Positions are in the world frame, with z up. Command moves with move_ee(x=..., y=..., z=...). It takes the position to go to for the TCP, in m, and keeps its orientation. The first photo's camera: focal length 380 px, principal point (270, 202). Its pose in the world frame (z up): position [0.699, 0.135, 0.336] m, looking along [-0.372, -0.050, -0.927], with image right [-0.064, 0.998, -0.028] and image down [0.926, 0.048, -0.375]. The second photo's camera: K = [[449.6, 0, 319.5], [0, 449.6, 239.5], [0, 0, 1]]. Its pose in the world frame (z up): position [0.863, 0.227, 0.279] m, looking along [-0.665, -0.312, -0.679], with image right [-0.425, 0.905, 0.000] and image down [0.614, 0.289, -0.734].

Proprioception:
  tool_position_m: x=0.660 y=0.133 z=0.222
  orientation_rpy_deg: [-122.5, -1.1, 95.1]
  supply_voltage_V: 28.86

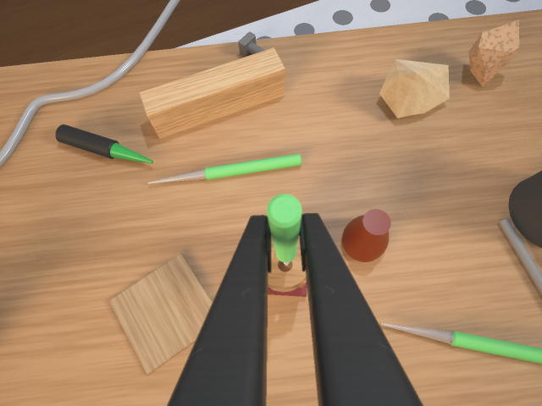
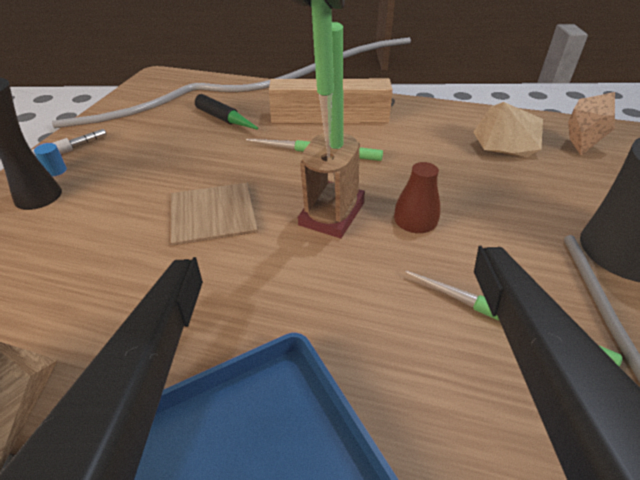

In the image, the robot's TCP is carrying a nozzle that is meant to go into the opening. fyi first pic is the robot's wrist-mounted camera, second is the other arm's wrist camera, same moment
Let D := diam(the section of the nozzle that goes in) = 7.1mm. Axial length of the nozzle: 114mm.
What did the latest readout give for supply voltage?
28.86 V
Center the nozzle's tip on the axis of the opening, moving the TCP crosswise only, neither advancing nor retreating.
move_ee(x=0.660, y=0.132, z=0.222)
